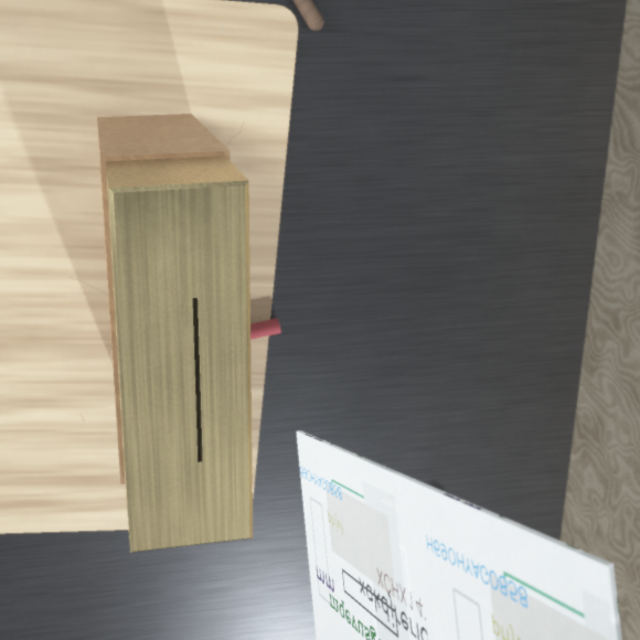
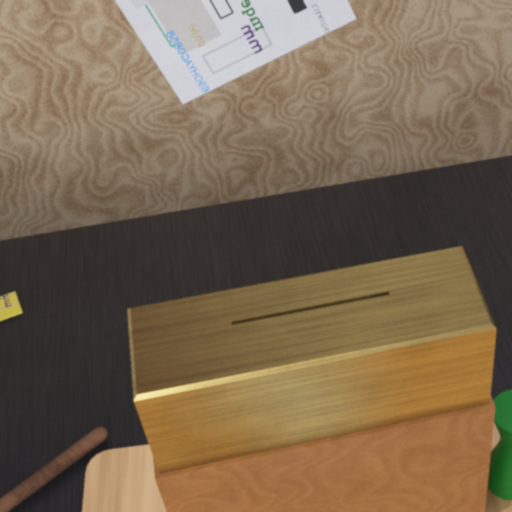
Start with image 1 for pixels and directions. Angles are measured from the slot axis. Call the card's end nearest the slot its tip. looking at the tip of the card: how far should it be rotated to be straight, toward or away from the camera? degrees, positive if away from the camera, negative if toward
-17°
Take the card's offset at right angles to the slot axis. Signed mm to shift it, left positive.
11.0 mm
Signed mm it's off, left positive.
-11.0 mm
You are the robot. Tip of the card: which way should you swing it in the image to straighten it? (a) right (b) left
a
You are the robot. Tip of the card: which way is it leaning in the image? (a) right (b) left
b
